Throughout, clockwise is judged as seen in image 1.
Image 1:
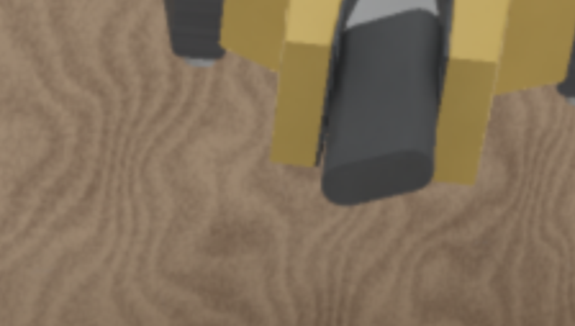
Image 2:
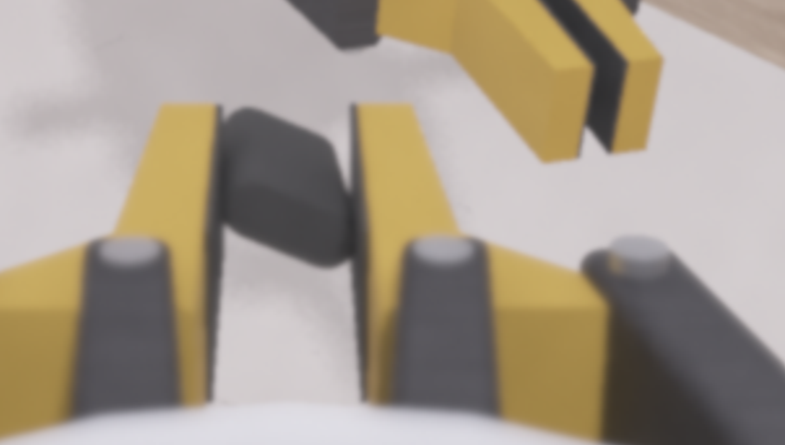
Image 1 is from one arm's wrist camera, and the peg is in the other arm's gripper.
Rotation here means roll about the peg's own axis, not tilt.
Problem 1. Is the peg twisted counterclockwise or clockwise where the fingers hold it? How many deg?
counterclockwise, 23°
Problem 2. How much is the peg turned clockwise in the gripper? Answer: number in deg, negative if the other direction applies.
-23
